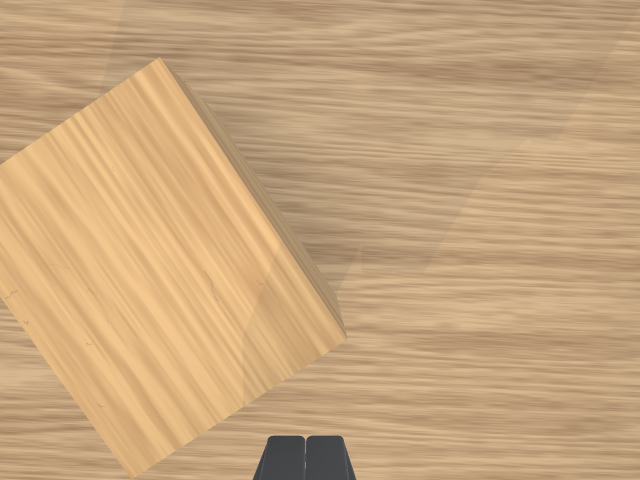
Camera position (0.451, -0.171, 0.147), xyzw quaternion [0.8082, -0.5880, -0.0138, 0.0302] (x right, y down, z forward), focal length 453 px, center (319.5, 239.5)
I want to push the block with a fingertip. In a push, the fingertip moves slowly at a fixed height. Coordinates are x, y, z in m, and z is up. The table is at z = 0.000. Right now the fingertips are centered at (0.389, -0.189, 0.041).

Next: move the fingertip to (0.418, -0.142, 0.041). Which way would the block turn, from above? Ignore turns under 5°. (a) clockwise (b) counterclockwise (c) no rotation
a
